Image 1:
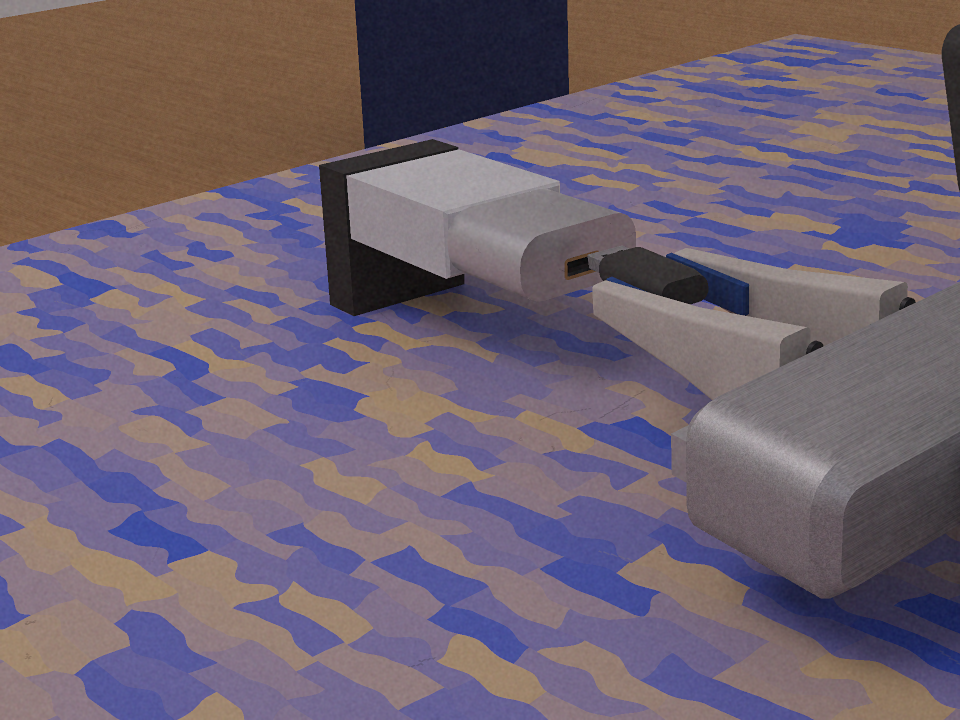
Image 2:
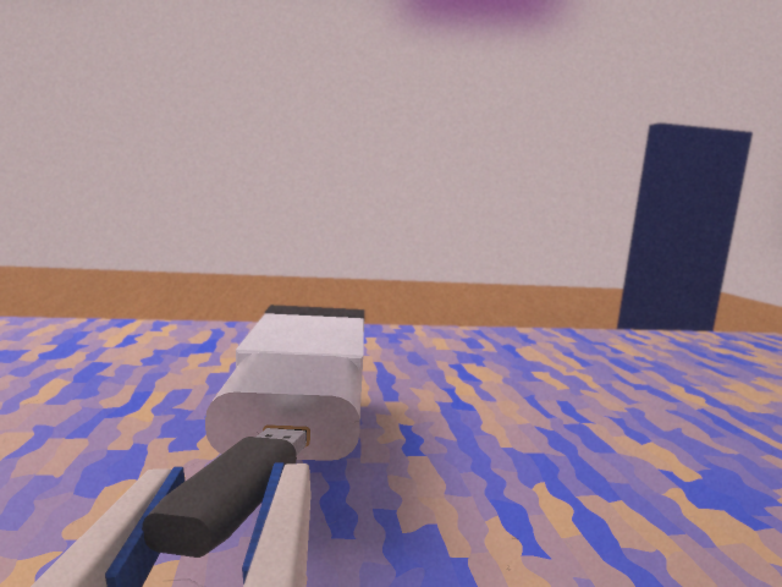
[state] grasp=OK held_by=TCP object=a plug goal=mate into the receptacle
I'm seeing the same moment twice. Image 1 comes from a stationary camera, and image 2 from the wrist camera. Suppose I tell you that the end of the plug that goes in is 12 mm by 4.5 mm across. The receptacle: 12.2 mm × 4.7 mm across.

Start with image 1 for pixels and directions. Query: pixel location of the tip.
[605, 256]
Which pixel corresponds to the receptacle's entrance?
[582, 265]
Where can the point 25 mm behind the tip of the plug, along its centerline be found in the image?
[643, 273]
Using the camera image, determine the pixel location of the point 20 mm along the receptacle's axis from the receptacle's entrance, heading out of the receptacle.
[625, 281]
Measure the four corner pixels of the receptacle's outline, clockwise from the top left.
[567, 262], [597, 253], [597, 267], [567, 276]
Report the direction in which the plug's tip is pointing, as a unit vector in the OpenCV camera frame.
[-0.37, -0.25, 0.90]
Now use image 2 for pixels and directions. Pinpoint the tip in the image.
[286, 436]
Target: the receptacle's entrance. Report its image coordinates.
[286, 436]
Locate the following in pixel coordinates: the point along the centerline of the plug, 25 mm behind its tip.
[243, 475]
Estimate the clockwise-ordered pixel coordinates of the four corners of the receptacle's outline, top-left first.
[266, 428], [306, 429], [306, 443], [266, 442]
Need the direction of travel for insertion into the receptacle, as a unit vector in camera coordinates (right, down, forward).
[-0.05, -0.20, 0.98]
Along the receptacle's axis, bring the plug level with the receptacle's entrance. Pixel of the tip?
[291, 421]
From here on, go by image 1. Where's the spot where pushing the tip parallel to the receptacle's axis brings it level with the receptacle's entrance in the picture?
[585, 249]
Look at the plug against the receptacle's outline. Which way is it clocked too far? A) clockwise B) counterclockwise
B
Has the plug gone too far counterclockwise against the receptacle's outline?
Yes
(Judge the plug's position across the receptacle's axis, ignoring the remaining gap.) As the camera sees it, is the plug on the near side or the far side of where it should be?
the near side
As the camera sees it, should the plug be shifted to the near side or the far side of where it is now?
the far side
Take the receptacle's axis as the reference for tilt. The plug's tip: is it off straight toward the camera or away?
Away, by 16°.
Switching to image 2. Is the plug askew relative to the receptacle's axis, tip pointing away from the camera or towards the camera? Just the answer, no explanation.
away
